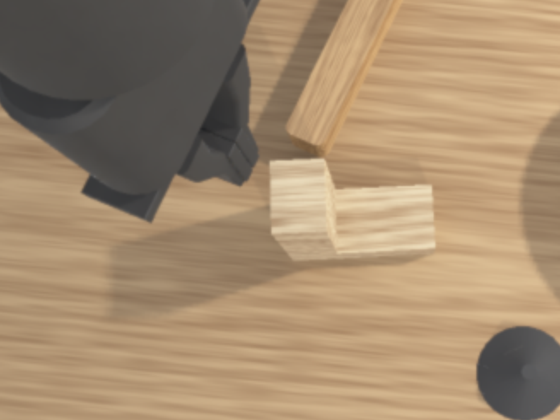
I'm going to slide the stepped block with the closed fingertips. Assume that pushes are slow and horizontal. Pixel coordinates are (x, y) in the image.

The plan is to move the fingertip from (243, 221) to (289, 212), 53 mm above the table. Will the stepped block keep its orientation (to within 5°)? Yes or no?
Yes
